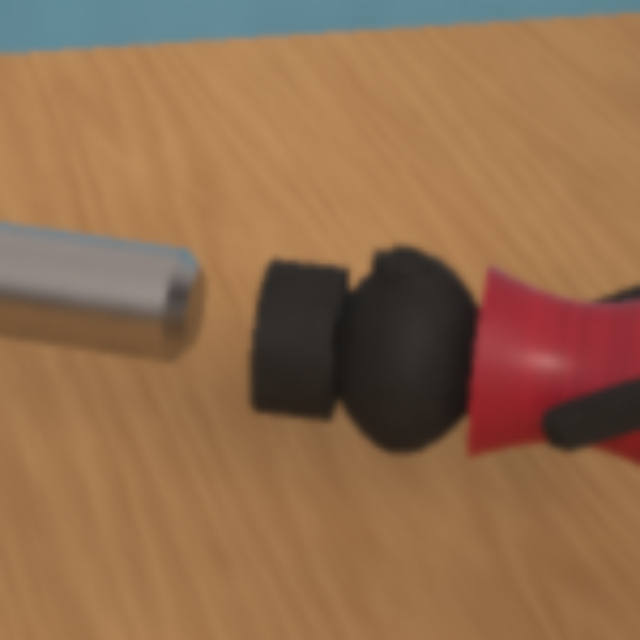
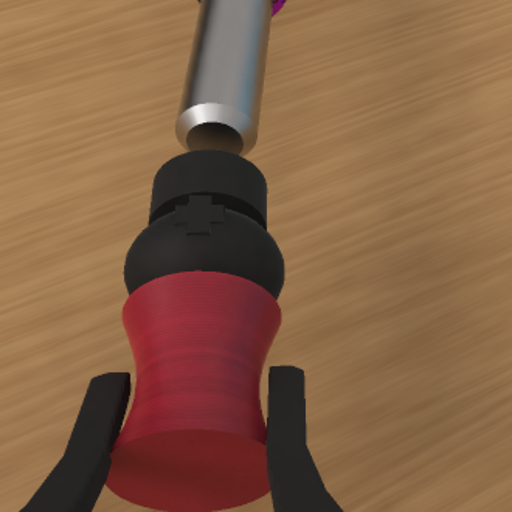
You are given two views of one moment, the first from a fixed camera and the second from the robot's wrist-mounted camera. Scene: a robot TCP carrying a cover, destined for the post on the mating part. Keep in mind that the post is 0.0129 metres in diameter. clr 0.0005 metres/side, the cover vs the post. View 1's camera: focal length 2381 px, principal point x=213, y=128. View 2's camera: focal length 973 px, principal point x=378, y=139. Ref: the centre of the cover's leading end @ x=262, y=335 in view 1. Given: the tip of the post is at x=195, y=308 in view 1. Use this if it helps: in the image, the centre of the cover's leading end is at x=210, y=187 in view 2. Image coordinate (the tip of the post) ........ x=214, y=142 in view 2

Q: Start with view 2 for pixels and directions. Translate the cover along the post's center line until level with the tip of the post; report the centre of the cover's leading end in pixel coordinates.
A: x=216, y=151

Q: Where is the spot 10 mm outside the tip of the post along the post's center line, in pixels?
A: x=207, y=189

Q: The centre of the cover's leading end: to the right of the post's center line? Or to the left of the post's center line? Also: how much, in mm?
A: Right, 0.4 mm

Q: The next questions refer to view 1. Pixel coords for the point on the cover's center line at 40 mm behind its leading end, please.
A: x=629, y=379

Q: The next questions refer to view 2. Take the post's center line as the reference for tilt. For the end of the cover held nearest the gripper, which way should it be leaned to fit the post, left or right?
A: left

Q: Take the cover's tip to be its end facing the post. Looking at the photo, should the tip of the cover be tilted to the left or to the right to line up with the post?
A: To the right.

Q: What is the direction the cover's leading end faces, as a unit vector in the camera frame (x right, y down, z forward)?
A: [-0.08, -0.71, 0.70]

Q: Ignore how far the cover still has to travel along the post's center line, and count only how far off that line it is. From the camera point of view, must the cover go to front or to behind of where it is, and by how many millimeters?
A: To front, 2.0 mm

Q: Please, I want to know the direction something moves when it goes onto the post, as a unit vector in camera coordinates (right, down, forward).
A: [-0.01, -0.70, 0.71]

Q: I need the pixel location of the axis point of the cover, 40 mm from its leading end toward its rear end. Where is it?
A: x=195, y=429

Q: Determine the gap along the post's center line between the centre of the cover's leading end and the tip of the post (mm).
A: 7.7 mm

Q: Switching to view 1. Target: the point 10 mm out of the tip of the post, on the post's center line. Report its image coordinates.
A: x=283, y=321

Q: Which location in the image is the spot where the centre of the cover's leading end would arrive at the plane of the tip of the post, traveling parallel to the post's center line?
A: x=195, y=325

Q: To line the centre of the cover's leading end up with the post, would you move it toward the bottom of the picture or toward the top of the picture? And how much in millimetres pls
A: Up, 1.8 mm

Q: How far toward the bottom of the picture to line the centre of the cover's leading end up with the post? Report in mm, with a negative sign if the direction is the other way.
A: -1.8
